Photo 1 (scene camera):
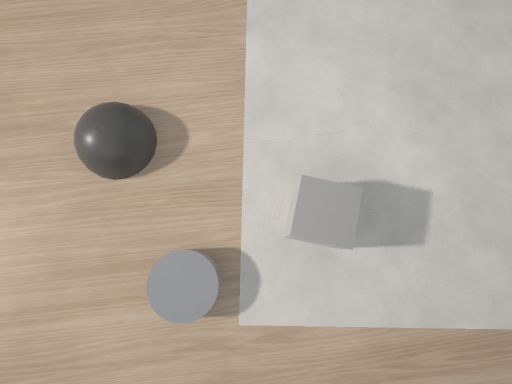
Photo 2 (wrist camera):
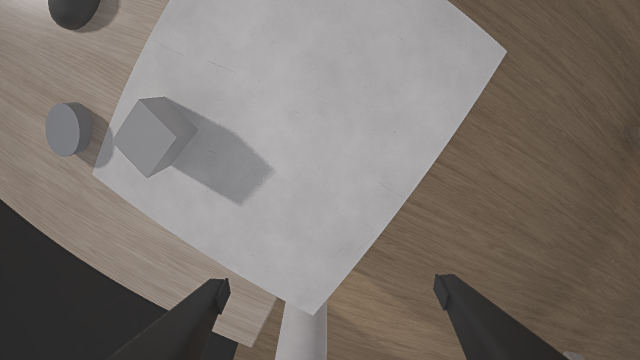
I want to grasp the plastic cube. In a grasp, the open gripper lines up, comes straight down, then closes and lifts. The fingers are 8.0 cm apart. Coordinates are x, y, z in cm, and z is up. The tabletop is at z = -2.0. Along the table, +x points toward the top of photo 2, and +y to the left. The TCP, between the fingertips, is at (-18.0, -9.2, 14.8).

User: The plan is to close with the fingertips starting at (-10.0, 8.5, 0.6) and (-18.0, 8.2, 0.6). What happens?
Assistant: It slips out as the fingers close.
